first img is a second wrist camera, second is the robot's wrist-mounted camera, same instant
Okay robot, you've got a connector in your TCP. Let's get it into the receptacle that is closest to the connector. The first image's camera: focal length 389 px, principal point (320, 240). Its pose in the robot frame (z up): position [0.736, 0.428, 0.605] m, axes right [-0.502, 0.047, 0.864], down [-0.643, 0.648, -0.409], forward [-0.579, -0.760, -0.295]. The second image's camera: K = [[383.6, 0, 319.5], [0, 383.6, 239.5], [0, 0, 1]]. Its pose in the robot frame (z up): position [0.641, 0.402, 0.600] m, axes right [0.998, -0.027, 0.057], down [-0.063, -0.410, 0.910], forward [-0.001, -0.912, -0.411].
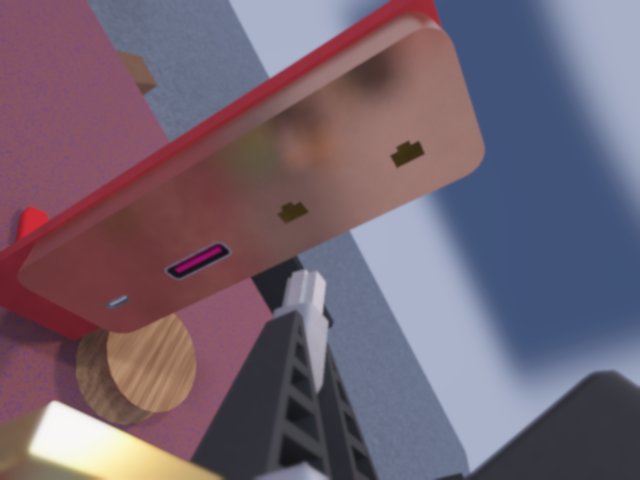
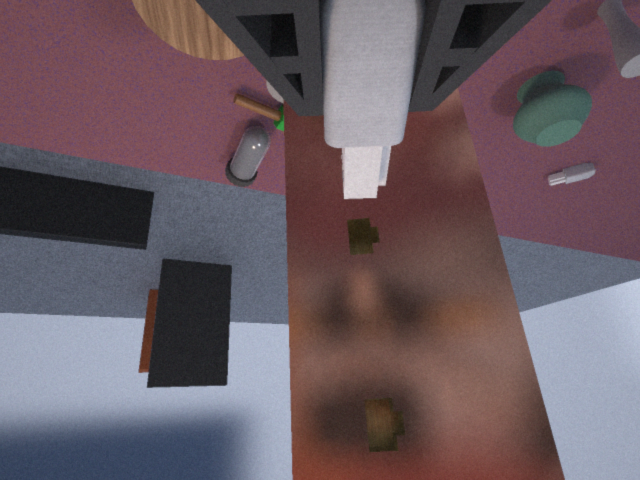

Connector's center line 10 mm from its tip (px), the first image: (303, 303)
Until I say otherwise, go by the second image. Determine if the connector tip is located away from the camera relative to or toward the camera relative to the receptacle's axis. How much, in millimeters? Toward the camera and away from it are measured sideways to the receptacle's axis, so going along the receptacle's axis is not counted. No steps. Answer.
Toward, 4 mm
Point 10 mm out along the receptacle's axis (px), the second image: (359, 221)
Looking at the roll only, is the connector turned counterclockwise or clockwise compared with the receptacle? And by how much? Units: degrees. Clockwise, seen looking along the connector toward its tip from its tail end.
Clockwise, 2 degrees
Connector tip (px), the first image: (306, 279)
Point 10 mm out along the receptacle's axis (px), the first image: (293, 229)
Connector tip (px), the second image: (358, 178)
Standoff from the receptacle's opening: 39 mm
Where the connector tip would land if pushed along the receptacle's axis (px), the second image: (360, 247)
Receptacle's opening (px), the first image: (292, 213)
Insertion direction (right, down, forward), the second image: [0.11, 0.40, 0.91]
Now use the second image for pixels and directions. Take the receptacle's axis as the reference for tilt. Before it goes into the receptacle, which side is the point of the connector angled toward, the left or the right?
It's angled toward the left.
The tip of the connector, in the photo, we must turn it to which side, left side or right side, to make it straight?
right
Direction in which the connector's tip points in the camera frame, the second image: [0.04, 0.56, 0.83]
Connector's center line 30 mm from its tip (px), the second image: (366, 38)
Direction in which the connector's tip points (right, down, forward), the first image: [0.10, -0.71, 0.69]
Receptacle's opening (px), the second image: (360, 236)
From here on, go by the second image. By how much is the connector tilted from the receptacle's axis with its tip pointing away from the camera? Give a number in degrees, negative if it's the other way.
-10
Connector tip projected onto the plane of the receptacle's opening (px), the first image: (301, 209)
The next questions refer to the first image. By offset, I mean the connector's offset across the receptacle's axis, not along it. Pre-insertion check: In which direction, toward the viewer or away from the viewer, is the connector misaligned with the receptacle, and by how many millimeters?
Toward the viewer, 2 mm
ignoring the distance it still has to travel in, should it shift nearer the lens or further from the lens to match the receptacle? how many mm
further from the lens, 2 mm
